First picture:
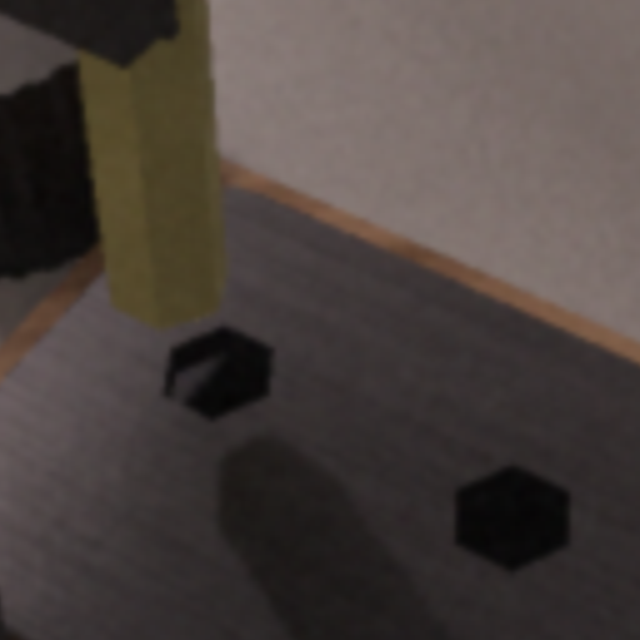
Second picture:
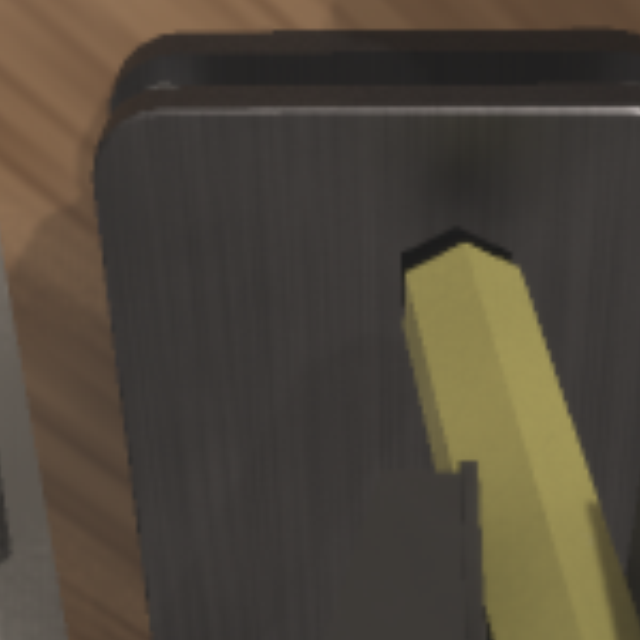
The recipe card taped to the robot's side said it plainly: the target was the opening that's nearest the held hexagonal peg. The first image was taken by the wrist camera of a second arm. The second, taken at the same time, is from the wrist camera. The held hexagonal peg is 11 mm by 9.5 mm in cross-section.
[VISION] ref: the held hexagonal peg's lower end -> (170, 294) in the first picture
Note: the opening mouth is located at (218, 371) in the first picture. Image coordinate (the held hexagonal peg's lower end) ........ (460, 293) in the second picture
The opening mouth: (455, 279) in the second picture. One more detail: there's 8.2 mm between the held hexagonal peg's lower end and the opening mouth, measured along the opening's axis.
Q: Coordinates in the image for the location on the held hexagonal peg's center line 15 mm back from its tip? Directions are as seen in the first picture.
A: (156, 161)

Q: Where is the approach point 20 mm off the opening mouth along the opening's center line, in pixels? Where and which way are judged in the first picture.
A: (192, 223)

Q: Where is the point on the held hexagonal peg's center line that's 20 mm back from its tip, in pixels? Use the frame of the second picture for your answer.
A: (500, 438)

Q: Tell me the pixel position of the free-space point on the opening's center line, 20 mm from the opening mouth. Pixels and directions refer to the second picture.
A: (460, 422)

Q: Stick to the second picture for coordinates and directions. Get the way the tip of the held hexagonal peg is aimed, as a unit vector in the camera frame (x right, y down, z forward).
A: [-0.10, -0.57, 0.82]

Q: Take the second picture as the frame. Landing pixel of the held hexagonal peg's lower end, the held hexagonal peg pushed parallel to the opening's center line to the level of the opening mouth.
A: (457, 239)

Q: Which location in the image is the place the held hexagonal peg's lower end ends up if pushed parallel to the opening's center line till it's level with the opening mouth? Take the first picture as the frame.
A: (182, 352)

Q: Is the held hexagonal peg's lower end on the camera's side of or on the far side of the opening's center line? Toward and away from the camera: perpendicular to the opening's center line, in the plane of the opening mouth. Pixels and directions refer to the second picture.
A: Camera's side

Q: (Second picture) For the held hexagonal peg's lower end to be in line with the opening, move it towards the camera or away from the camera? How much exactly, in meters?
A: 0.004 m away

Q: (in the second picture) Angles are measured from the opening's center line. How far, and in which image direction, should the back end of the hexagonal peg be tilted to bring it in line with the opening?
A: 8° to the left

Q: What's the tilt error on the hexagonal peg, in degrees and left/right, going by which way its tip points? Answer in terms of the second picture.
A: 8° left

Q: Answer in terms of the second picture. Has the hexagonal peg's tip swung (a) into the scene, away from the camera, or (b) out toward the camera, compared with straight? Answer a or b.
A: a

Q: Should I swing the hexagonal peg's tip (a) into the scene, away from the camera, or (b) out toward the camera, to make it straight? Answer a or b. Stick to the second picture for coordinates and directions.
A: b
